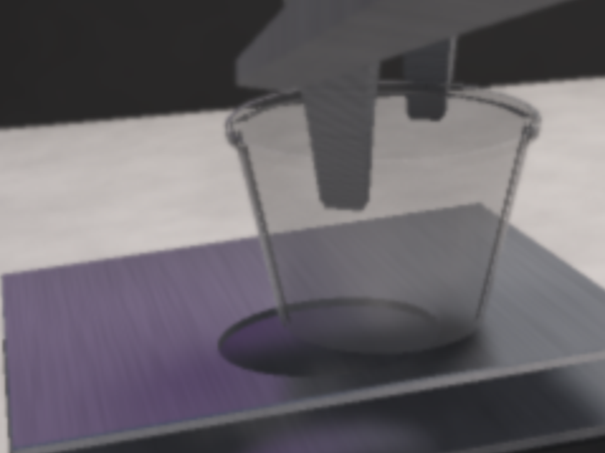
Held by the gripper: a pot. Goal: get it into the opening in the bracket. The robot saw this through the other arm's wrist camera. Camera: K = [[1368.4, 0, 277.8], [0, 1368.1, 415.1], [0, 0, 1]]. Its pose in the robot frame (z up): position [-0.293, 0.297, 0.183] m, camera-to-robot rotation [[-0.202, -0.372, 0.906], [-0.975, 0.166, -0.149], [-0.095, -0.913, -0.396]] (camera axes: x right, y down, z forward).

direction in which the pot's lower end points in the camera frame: [0.04, 0.89, 0.45]
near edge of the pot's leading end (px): [386, 353]
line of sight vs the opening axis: 70°

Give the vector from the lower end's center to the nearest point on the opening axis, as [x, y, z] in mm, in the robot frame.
[2.2, 11.2, 0.0]
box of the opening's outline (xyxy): [217, 297, 440, 376]
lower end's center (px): [381, 311]
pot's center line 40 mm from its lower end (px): [381, 118]
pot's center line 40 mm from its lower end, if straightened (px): [368, 116]

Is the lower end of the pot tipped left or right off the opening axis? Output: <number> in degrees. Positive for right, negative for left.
-3

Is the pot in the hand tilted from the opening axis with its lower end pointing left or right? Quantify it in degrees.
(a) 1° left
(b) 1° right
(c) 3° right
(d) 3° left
d

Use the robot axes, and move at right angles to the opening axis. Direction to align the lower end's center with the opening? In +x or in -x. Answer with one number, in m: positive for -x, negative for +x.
-0.002

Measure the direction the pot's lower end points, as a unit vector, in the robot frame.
[0.07, 0.05, -1.00]
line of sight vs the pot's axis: 68°

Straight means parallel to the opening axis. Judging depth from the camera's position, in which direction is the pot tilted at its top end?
Toward the camera's position

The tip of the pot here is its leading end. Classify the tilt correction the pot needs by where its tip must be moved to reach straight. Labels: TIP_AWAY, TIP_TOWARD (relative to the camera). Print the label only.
TIP_TOWARD

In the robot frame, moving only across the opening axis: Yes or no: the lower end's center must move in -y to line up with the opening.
no
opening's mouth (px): [328, 334]
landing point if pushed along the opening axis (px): [383, 329]
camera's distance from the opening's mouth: 28.4 cm

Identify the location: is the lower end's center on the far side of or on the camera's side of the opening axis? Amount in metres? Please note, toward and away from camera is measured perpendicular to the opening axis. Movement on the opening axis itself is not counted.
0.000 m

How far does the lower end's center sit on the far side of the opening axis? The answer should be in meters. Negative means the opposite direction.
0.000
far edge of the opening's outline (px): [327, 298]
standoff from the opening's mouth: 0.004 m
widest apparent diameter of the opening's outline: 223 px
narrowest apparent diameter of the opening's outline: 77 px
